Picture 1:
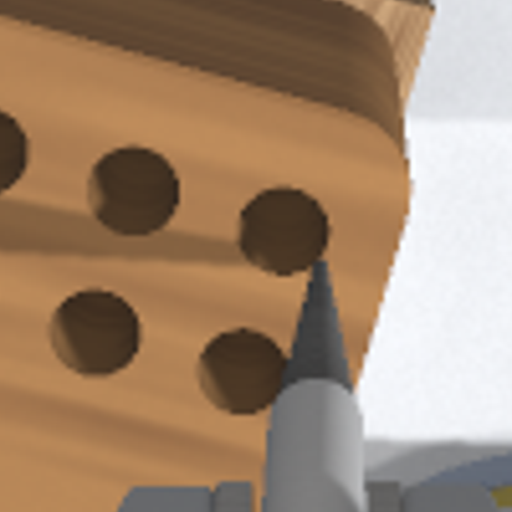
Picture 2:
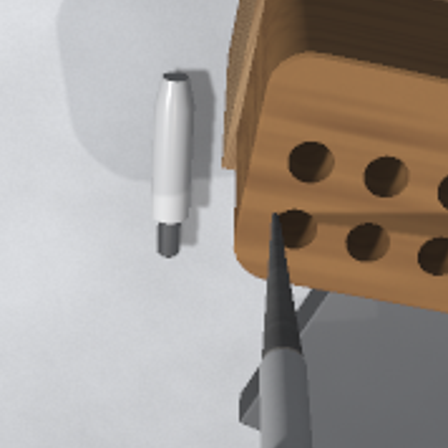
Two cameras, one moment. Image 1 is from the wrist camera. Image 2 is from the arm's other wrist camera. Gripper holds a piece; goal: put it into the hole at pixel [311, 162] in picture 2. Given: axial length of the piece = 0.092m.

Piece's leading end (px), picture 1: (320, 265)
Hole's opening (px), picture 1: (242, 372)
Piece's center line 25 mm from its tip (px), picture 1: (317, 360)
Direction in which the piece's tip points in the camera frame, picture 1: [-0.04, -0.28, 0.96]
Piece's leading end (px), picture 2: (275, 216)
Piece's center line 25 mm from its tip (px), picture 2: (279, 307)
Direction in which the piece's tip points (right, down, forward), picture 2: [0.01, -0.65, 0.76]
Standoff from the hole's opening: 0 mm
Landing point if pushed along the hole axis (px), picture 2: (275, 215)
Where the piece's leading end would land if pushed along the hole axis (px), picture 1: (320, 264)
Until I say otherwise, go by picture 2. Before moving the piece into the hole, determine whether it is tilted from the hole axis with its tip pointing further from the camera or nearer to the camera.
Nearer
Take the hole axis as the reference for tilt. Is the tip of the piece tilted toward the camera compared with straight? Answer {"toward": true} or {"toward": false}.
{"toward": true}
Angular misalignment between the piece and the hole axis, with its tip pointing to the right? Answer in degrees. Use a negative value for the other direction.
-1
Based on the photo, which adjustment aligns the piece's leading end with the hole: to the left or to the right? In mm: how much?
6 mm right
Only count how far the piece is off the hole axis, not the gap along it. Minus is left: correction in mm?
6 mm
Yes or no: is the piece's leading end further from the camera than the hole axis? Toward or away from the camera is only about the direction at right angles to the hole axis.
Yes
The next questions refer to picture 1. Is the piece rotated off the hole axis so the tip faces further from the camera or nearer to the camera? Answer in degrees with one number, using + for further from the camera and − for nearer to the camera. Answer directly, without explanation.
2
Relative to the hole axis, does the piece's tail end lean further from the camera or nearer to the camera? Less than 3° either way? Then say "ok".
ok
